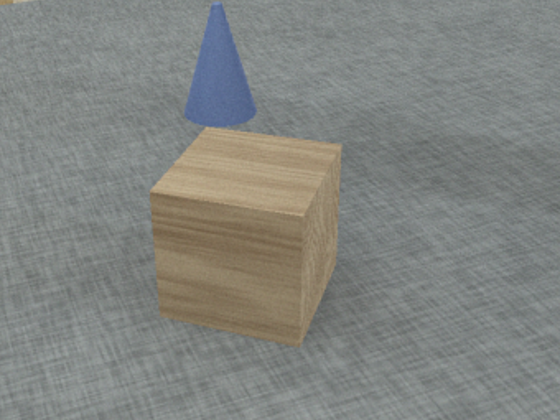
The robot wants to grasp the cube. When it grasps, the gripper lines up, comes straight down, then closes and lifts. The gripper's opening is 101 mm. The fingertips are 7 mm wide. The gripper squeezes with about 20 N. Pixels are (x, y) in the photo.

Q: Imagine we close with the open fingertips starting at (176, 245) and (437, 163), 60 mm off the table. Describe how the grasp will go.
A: The fingers miss it, and close on air.
